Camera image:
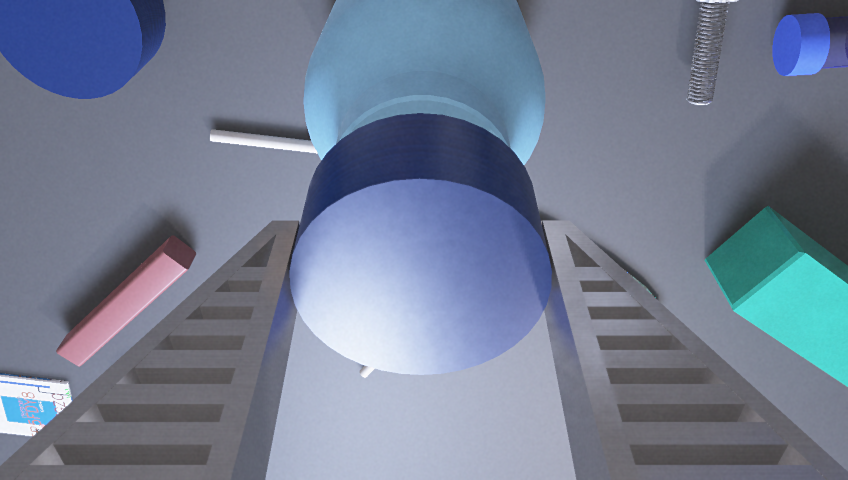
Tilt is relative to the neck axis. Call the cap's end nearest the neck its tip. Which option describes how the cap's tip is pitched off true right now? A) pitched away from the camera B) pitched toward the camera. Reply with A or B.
B
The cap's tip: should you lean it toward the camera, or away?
away
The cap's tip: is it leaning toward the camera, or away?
toward
